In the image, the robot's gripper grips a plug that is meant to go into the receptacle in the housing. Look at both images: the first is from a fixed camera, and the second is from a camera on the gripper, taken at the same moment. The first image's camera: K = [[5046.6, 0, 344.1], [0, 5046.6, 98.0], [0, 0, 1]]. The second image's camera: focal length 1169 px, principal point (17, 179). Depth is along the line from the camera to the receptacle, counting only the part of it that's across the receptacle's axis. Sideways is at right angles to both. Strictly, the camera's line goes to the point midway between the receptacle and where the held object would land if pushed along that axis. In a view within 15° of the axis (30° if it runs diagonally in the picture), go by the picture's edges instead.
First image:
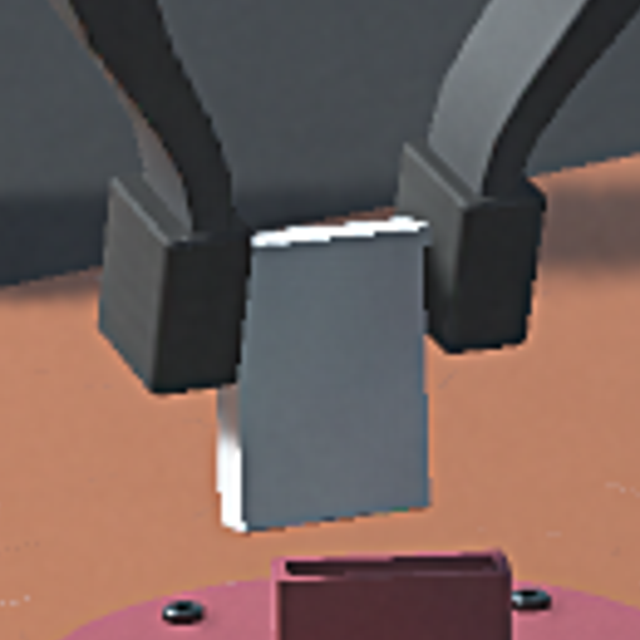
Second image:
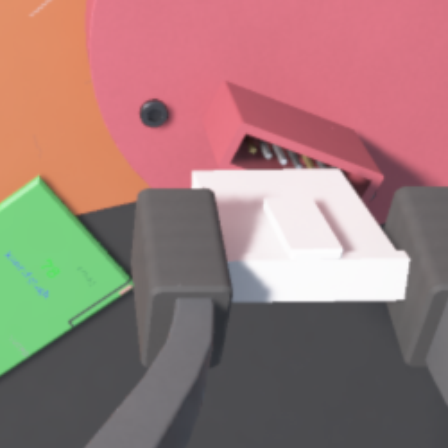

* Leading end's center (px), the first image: (326, 516)
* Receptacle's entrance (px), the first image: (390, 565)
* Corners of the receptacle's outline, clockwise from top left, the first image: (284, 561), (491, 553), (496, 569), (287, 576)
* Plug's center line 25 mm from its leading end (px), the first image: (318, 267)
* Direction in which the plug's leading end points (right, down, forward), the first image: [0.03, 0.99, 0.14]
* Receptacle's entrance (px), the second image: (301, 172)
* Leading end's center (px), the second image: (264, 185)
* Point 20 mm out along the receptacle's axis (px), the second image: (334, 240)
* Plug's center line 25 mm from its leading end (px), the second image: (307, 267)
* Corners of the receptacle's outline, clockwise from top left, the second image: (245, 133), (372, 180), (354, 209), (229, 163)
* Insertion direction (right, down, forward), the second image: [0.00, -0.45, 0.89]
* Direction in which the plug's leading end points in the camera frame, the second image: [-0.02, -0.39, 0.92]
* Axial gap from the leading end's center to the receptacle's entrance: 0.6 cm
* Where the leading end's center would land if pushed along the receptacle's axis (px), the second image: (256, 167)
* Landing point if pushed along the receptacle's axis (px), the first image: (327, 572)

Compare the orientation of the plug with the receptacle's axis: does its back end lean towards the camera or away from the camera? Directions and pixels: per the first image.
Away

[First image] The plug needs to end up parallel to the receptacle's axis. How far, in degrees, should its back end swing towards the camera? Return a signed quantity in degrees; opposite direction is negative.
4

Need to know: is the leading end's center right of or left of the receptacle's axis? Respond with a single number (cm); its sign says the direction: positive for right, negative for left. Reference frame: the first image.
-0.6

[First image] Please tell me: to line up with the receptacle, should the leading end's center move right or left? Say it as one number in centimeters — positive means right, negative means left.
0.6

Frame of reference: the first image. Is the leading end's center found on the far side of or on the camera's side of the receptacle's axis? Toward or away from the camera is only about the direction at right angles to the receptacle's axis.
Camera's side

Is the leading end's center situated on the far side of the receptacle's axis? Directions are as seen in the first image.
No

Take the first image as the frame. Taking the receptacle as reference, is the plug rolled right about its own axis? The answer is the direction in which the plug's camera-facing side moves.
Yes

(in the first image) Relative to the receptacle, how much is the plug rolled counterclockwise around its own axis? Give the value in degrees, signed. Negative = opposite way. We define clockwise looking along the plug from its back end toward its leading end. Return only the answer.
22

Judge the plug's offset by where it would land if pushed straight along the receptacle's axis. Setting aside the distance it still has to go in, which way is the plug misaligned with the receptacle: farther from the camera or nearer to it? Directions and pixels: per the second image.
Nearer

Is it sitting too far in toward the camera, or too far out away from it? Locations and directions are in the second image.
Too far in toward the camera
